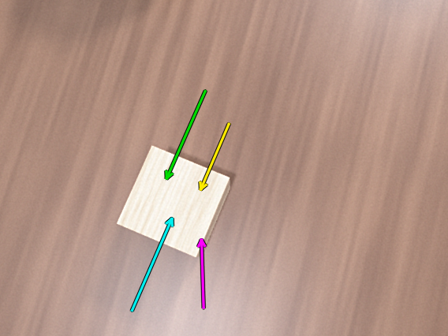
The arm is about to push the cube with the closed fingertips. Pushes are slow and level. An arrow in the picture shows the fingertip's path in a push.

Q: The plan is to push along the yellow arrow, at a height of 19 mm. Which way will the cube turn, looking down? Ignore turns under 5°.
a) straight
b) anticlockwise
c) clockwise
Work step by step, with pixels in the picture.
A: The push goes from (228, 123) to (200, 189).
In the picture, it goes mostly down.
The center of mass is at (178, 204).
The push's line passes right of the center of mass.
Pushing down, right of the center of mass, turns it clockwise.
Answer: c
